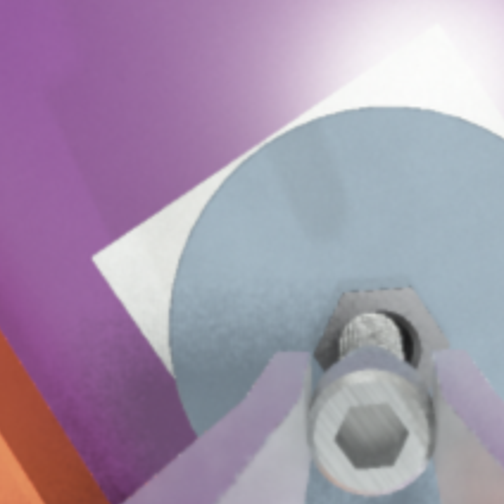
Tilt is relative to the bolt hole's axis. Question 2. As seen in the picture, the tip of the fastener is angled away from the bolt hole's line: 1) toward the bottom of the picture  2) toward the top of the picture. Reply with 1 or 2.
2
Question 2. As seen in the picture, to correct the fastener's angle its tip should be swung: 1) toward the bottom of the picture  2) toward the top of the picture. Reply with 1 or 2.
1
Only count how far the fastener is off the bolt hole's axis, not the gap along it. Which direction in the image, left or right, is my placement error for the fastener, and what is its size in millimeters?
Left, 2.7 mm
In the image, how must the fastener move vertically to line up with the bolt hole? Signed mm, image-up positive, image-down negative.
-3.3 mm
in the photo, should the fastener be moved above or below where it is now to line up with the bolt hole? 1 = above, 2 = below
2
